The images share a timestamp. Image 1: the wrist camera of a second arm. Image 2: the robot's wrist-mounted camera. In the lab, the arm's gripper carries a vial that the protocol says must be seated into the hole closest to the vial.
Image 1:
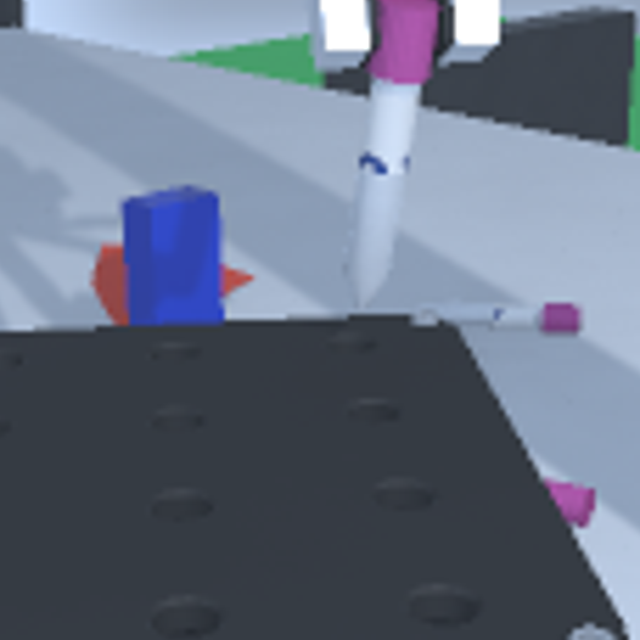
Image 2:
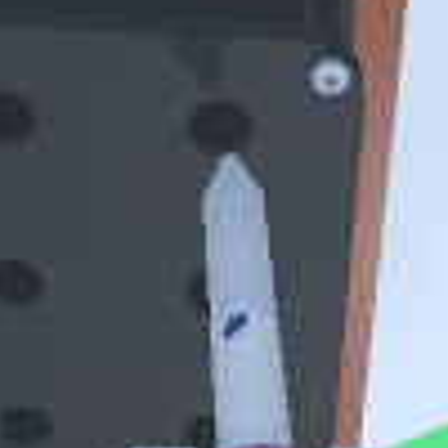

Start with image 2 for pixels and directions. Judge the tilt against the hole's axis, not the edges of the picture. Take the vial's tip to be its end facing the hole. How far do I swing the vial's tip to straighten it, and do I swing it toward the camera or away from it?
9°, away from the camera

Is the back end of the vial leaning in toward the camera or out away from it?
away

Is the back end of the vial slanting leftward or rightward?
It slants rightward.

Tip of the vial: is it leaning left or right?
Left.

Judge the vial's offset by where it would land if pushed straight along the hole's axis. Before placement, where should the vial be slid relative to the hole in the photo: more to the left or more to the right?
It should be slid more to the left.

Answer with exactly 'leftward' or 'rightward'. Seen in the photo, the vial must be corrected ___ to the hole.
leftward
